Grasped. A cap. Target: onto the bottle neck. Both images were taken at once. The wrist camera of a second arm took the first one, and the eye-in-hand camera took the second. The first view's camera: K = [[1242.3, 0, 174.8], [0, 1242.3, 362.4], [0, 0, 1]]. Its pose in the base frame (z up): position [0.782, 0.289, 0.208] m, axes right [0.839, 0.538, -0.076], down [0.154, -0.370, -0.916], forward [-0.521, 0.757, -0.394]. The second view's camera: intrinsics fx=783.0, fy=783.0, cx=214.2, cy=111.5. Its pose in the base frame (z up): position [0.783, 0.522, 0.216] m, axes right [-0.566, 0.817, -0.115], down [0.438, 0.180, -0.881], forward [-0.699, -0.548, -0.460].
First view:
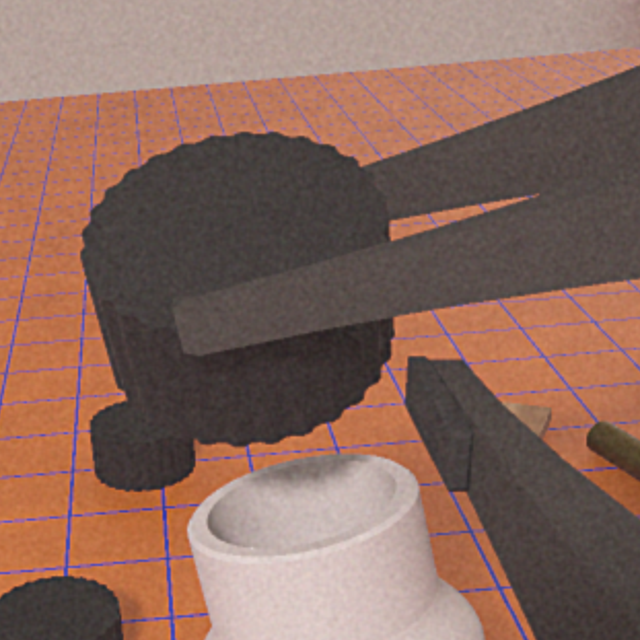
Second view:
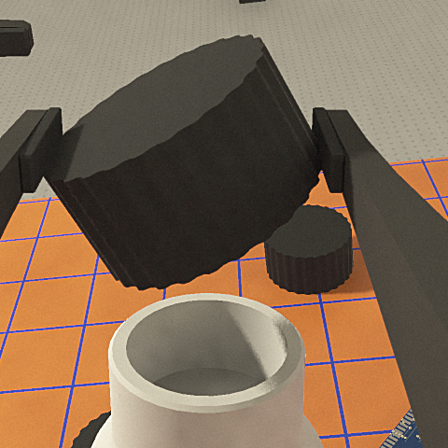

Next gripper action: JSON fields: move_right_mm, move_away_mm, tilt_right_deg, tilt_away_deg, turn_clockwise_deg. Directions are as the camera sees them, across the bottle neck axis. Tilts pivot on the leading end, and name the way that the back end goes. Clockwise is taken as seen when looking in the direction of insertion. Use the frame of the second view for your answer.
{"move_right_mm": -1.5, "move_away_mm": -1.6, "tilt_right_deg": 29, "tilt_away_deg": 3, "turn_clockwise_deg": 0}
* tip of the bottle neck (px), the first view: (300, 501)
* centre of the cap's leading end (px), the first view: (250, 337)
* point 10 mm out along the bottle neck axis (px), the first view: (287, 445)
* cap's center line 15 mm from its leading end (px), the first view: (238, 267)
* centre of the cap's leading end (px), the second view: (214, 205)
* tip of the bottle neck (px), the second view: (206, 343)
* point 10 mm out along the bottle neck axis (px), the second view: (206, 298)
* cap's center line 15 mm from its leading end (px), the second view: (174, 140)
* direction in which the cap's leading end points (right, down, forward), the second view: [0.48, 0.82, 0.31]
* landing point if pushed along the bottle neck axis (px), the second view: (214, 338)
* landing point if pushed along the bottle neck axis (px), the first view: (289, 500)
